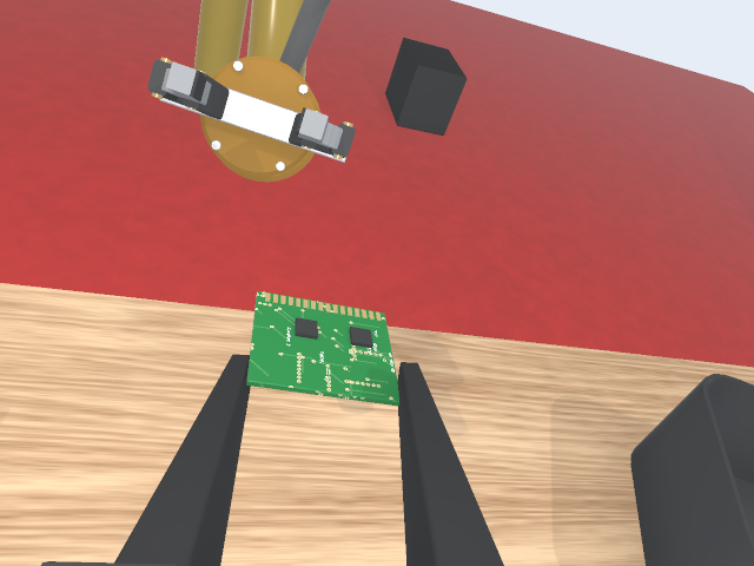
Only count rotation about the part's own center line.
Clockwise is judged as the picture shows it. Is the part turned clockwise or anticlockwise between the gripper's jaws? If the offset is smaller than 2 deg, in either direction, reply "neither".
Clockwise
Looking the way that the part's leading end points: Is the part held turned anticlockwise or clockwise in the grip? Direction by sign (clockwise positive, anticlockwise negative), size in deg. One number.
11
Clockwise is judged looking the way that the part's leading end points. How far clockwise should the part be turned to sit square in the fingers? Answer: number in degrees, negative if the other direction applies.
-11
